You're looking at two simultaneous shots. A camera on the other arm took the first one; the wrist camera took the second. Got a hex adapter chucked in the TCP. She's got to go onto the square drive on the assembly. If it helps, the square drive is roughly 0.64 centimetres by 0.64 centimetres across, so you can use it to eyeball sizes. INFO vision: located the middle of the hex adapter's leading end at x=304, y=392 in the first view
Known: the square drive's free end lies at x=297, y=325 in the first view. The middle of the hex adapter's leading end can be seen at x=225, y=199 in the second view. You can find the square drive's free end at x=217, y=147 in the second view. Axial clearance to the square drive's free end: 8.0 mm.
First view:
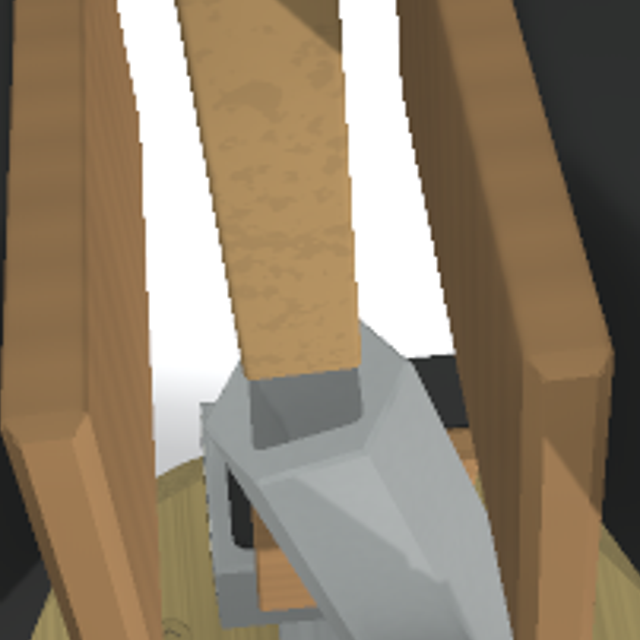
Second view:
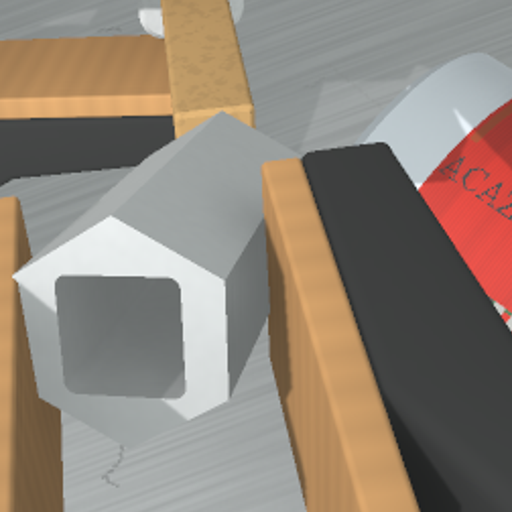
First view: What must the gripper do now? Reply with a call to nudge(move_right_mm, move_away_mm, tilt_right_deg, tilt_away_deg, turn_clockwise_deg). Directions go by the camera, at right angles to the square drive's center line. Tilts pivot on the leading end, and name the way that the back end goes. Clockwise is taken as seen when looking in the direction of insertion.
nudge(0.1, 0.0, -16, 16, -1)
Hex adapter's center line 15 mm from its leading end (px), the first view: x=387, y=537
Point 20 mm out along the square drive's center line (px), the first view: x=316, y=476
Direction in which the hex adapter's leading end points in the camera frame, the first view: [-0.37, -0.68, -0.63]
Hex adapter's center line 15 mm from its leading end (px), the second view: x=178, y=260
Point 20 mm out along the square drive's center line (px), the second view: x=241, y=289
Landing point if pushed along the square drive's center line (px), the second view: x=217, y=148
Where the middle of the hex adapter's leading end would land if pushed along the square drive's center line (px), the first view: x=295, y=325
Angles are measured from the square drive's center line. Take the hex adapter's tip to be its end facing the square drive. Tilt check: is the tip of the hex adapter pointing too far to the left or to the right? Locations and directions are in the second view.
right
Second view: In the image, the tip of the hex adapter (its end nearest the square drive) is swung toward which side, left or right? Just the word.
right
